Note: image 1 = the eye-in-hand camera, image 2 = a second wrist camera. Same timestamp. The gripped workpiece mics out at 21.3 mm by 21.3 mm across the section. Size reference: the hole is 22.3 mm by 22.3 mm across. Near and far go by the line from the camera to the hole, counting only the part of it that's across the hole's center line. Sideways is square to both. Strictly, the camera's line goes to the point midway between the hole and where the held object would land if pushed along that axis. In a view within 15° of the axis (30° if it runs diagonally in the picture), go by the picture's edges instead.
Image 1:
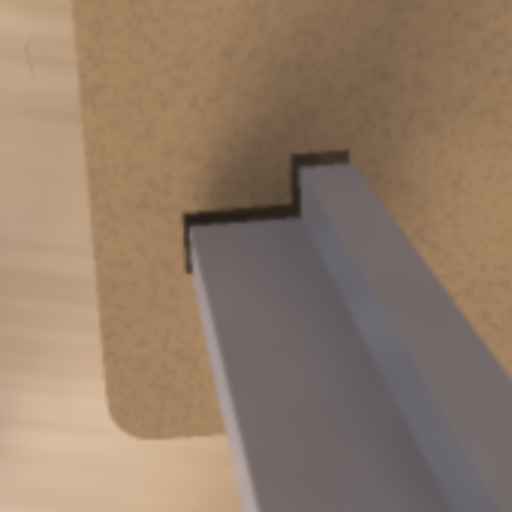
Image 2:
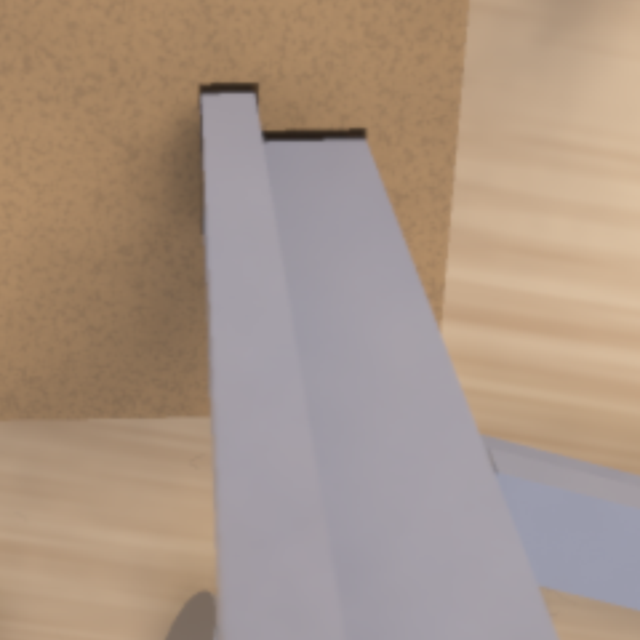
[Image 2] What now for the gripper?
It's lined up and straight, so slide it straight in.
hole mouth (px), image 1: (267,236)
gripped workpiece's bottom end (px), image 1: (271,245)
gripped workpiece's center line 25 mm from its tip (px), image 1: (301,317)
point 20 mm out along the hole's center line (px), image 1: (291,291)
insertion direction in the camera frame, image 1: [-0.01, -0.33, 0.95]
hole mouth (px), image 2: (282,160)
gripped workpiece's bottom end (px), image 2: (283,165)
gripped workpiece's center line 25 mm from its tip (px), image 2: (300,252)
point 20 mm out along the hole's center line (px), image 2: (294,226)
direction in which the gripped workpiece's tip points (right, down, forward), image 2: [0.00, -0.44, 0.90]
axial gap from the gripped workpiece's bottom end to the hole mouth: 0.25 cm
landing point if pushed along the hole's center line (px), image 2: (281,157)
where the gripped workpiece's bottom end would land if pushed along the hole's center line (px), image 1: (268,239)
